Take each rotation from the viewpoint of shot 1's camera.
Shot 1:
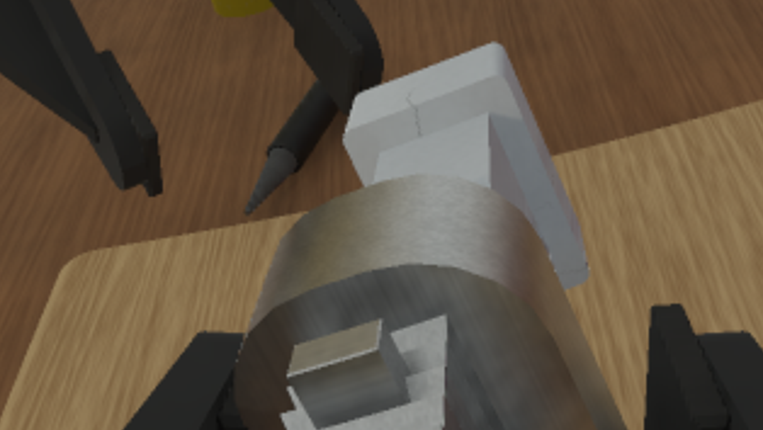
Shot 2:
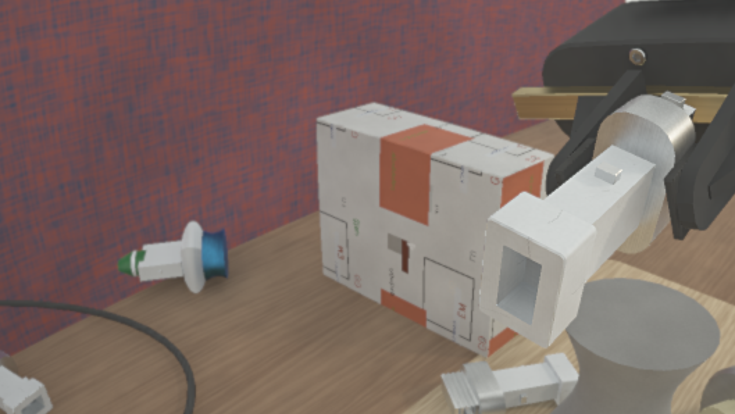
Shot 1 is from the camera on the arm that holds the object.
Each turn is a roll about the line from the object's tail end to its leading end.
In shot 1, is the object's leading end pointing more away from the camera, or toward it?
Away

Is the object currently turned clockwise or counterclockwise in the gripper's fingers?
Counterclockwise

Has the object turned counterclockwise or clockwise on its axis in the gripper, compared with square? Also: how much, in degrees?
Counterclockwise, 22.2 degrees
